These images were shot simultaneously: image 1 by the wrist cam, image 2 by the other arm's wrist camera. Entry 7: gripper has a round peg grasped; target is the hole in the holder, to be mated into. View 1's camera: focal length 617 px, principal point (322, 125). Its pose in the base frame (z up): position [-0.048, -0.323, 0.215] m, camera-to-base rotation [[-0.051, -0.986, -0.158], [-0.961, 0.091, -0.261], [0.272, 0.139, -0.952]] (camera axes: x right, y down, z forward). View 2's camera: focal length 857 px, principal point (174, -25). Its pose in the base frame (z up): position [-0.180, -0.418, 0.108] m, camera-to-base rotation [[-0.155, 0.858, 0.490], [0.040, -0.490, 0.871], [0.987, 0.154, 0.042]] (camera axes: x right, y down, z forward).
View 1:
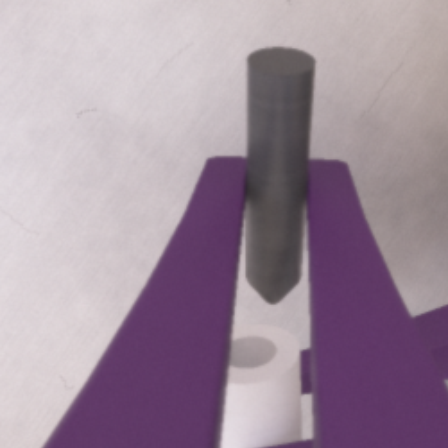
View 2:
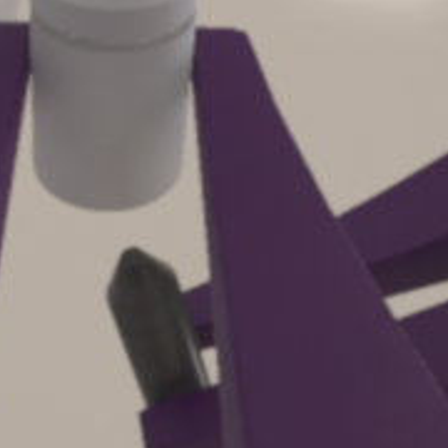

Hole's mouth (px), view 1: (249, 351)
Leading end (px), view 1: (272, 298)
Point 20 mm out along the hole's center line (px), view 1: (244, 253)
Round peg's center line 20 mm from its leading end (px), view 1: (276, 207)
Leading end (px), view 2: (130, 255)
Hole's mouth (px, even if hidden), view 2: (108, 157)
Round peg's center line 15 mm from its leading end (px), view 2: (157, 334)
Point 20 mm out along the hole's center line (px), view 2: (104, 270)
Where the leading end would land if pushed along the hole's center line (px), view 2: (134, 182)
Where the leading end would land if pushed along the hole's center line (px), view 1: (275, 358)
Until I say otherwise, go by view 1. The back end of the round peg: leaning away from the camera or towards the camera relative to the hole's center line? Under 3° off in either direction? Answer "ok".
Towards
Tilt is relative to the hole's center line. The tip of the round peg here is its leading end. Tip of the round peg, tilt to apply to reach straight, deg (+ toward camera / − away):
16.1°
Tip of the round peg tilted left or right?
Left
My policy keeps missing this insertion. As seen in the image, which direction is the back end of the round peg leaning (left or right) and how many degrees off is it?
Right, 2.9 degrees
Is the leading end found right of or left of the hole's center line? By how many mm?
5 mm right
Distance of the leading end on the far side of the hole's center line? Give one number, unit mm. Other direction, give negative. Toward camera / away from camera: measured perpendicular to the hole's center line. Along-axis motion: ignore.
-3
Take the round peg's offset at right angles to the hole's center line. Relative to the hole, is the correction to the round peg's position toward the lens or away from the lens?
Away from the lens
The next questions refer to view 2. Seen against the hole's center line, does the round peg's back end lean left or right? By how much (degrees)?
16.3° right
